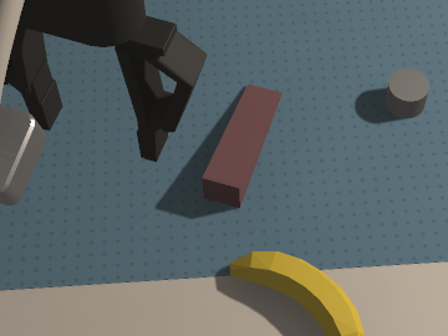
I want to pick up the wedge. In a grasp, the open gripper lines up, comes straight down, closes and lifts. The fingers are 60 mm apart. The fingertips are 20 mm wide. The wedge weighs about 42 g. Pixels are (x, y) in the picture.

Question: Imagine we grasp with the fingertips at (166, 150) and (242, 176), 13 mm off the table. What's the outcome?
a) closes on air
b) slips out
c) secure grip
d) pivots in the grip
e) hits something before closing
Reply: e
